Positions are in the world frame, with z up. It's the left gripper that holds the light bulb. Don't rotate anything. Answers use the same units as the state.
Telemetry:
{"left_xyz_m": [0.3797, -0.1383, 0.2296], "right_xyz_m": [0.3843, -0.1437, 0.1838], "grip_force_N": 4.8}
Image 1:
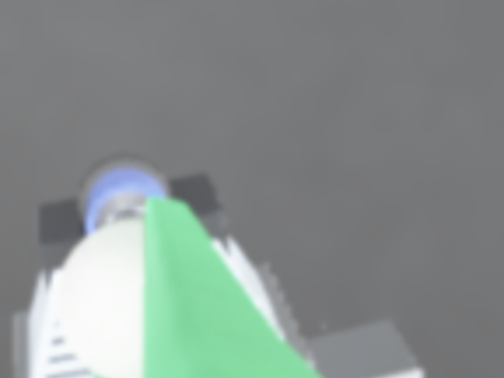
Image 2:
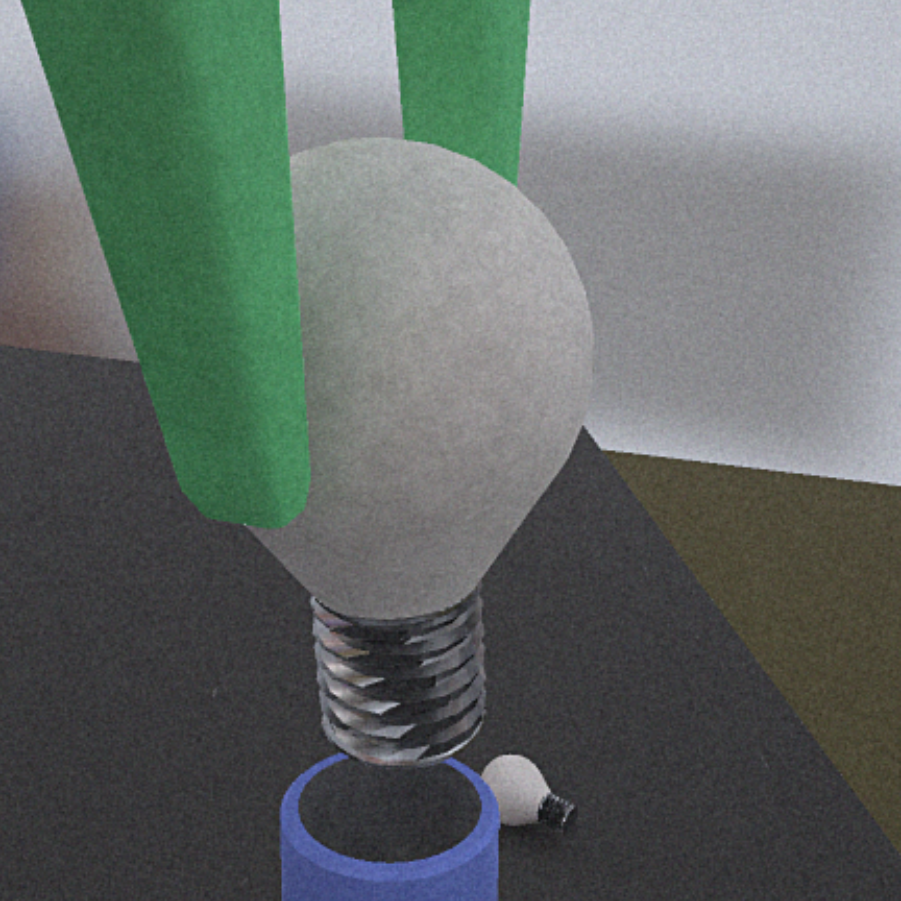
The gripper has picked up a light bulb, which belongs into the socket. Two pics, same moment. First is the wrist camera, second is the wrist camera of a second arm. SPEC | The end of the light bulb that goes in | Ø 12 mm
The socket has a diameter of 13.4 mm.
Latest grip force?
4.8 N
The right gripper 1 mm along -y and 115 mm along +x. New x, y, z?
[0.4993, -0.1447, 0.1838]
